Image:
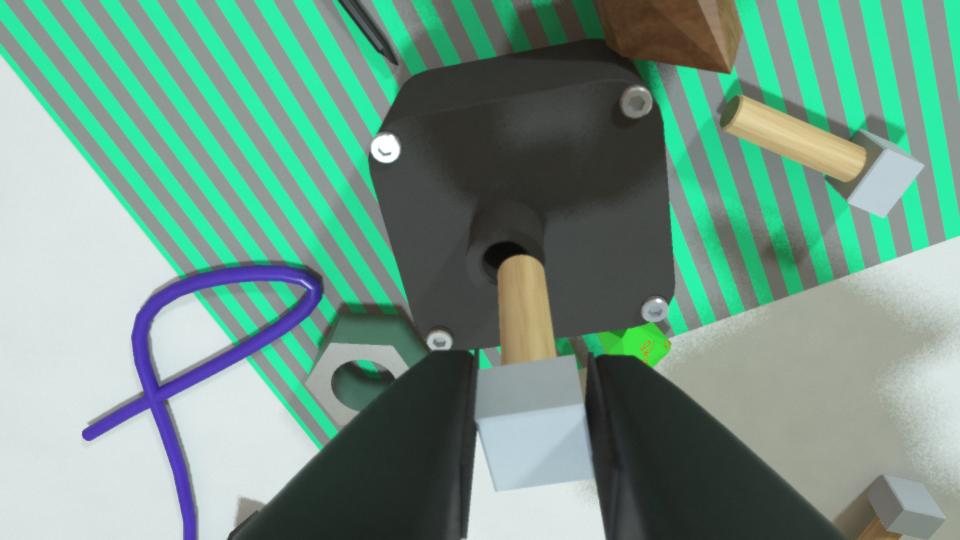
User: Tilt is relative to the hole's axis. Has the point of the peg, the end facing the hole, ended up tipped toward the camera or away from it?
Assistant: Toward the camera
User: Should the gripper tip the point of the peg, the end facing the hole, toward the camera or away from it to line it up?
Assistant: Away from it
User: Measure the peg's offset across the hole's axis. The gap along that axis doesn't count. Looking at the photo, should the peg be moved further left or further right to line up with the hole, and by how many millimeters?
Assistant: Further left, 3.2 mm
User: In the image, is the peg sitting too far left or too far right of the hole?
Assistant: Right
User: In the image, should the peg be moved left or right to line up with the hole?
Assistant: Left
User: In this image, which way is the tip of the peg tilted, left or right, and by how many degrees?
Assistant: Left, 2 degrees
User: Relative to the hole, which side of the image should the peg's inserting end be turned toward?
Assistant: Right
